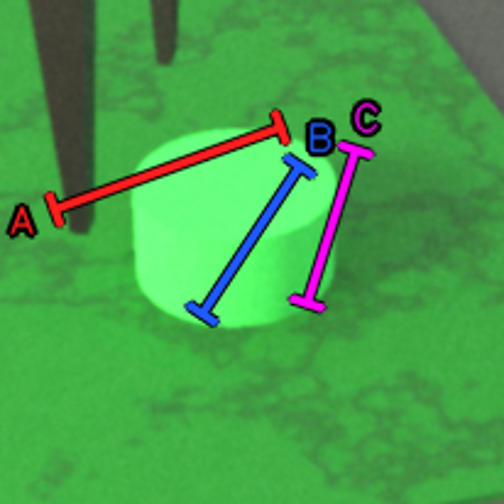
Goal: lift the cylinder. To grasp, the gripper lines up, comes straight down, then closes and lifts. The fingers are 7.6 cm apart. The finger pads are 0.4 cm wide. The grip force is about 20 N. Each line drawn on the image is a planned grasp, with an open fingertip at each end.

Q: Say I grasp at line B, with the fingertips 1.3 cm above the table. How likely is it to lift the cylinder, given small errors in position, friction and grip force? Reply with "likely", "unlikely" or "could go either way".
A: likely
